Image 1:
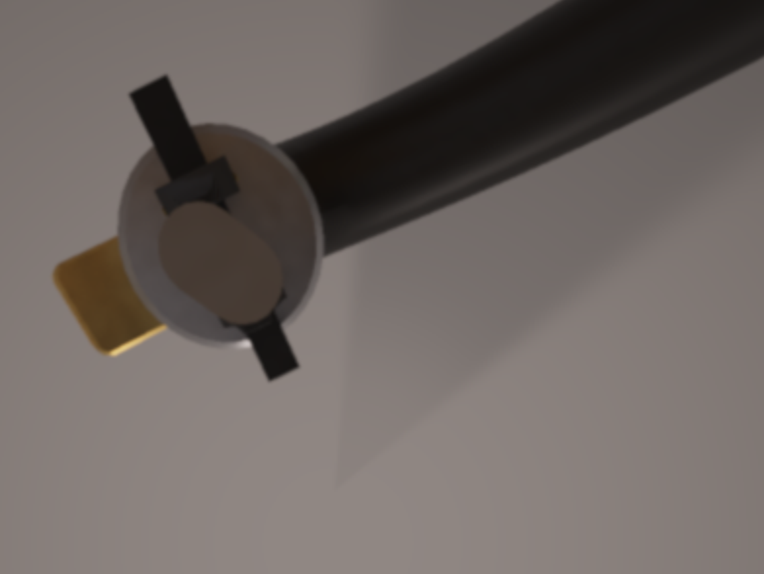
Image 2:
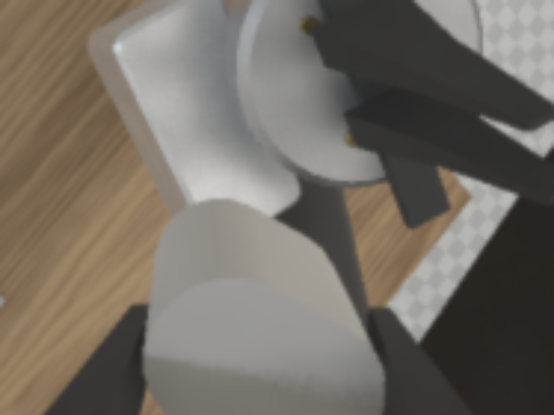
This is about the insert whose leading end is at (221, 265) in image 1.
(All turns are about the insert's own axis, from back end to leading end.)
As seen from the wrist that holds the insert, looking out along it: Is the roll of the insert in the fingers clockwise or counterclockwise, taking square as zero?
Clockwise
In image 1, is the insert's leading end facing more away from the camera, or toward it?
Toward
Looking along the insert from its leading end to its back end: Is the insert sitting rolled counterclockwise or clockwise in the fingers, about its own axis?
Counterclockwise
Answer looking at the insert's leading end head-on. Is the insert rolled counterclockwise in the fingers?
Yes
